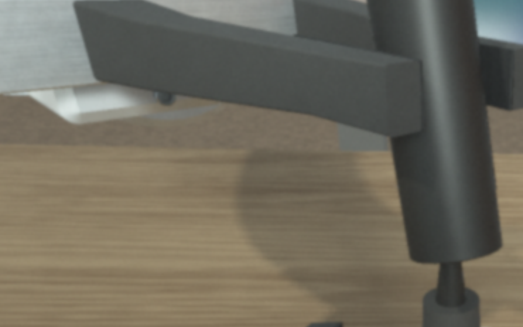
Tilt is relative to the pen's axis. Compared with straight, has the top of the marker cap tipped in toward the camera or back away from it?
It has tipped 13.9 degrees back away from the camera.
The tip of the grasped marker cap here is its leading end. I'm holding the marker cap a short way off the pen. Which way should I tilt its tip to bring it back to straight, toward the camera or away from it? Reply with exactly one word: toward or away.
away
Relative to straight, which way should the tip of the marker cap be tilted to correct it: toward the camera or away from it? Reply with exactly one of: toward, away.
away
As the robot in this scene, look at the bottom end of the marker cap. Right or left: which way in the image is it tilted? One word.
right
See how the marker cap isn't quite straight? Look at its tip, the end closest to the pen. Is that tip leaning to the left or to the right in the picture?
Right
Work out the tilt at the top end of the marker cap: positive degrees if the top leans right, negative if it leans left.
-7.5°
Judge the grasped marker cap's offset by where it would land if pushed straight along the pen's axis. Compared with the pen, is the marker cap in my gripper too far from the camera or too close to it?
It's too close to the camera.
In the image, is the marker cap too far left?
No
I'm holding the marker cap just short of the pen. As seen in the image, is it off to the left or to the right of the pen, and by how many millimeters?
To the right, 1 mm
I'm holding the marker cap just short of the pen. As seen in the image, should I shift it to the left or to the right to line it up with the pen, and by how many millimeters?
To the left, 1 mm
